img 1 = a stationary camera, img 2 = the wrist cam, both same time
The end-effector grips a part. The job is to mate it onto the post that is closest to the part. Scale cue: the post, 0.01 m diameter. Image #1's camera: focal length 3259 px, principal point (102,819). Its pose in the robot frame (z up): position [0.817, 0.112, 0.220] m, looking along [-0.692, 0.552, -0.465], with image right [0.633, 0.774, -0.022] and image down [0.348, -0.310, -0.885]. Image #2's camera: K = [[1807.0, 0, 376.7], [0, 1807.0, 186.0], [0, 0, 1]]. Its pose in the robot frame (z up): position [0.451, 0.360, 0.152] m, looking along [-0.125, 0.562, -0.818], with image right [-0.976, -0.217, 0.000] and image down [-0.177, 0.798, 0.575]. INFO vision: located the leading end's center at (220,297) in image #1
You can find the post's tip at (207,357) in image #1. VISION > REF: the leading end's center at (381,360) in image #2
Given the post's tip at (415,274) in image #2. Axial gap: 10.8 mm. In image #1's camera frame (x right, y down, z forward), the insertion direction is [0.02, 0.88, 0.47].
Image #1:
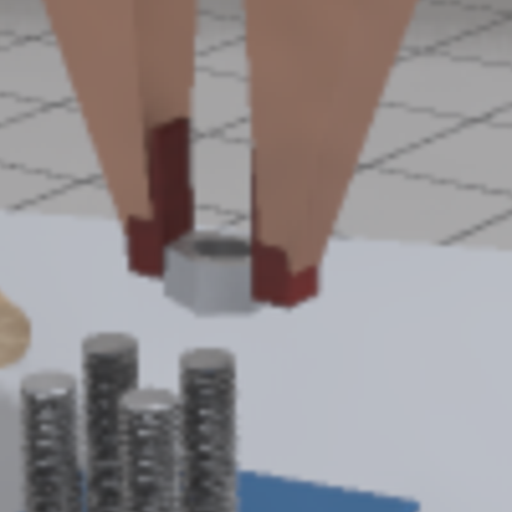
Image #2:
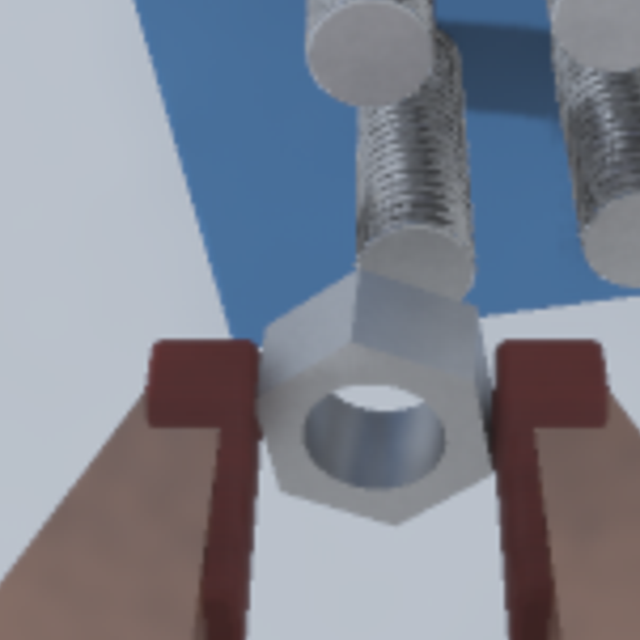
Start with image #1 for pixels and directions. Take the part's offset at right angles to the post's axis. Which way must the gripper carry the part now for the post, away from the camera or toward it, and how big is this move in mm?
Away from the camera, 1.7 mm.
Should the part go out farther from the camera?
Yes
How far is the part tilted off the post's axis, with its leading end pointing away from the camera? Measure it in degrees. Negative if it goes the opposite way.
1.6
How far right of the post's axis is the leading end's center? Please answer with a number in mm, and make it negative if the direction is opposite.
2.2
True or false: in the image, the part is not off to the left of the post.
True
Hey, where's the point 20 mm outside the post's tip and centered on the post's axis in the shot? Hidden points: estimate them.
(206,240)
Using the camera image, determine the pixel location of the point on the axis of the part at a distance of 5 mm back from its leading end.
(222,268)
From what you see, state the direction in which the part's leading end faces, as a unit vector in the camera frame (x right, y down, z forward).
[-0.04, 0.87, 0.49]
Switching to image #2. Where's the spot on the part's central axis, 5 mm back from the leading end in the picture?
(377,405)
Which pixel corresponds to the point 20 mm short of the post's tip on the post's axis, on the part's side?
(420,444)
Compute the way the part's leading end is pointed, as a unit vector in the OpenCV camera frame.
[0.07, -0.59, 0.81]
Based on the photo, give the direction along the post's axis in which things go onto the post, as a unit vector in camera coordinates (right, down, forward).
[0.00, -0.58, 0.82]
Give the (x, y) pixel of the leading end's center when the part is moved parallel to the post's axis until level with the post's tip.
(381,273)
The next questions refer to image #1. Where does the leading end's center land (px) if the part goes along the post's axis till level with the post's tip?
(220,360)
